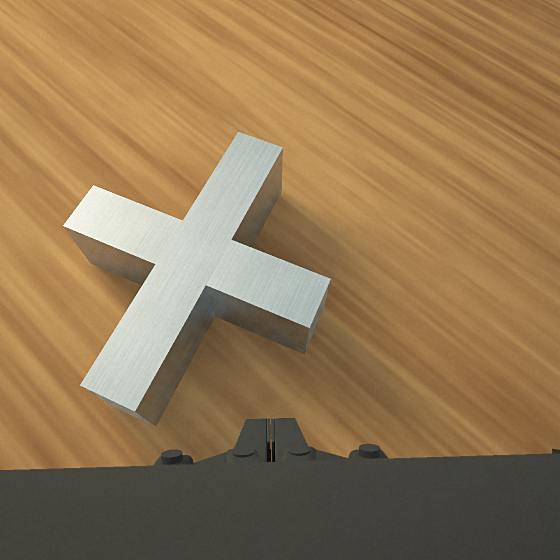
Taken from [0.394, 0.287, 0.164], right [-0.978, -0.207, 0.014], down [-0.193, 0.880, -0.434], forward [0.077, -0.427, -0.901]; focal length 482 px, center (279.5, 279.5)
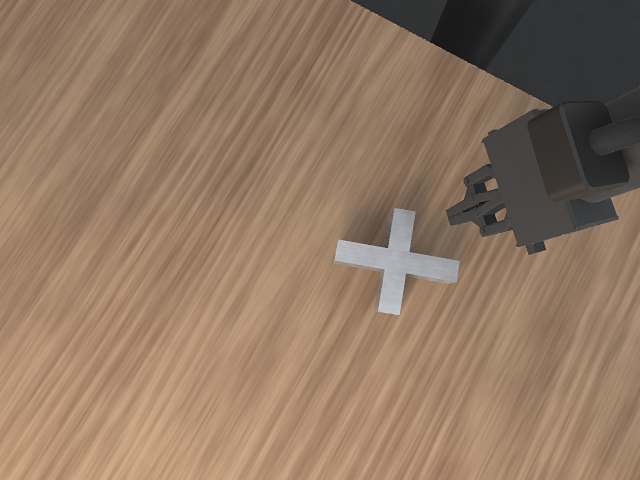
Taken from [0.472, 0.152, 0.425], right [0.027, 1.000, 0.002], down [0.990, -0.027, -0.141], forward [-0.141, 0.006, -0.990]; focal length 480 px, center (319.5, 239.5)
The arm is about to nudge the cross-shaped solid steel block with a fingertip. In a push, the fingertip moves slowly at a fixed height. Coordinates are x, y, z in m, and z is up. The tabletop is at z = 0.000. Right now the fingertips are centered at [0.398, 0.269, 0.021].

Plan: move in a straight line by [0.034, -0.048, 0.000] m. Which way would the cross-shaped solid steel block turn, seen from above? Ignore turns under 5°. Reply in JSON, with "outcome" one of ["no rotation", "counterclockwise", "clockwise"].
{"outcome": "no rotation"}

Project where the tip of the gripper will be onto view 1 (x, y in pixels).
[201, 270]

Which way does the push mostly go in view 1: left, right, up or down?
up

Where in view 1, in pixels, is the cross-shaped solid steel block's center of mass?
[199, 270]

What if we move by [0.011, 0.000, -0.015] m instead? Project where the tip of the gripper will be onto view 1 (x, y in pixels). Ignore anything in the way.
[235, 439]

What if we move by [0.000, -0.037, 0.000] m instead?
[296, 321]
